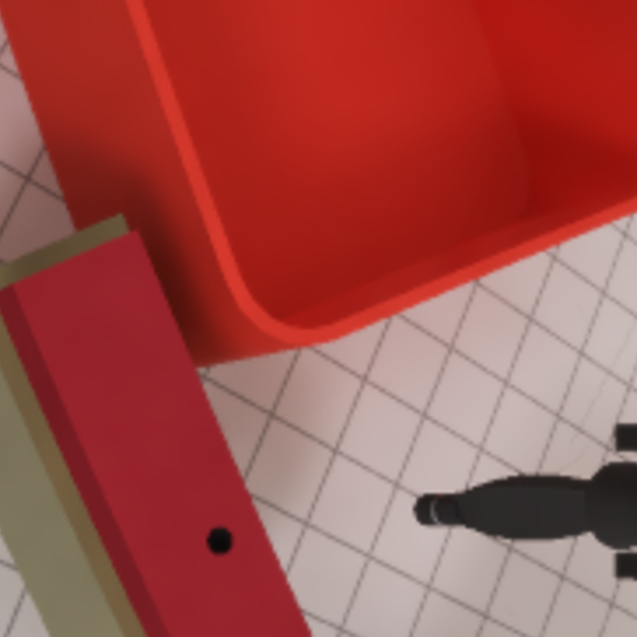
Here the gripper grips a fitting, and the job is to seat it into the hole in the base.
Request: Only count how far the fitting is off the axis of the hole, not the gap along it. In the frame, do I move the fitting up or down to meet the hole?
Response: down
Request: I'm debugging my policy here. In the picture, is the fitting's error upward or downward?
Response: Upward
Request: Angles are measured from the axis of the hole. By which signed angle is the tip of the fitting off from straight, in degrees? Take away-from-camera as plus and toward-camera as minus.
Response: +5°
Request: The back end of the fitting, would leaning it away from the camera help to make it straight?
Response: Yes
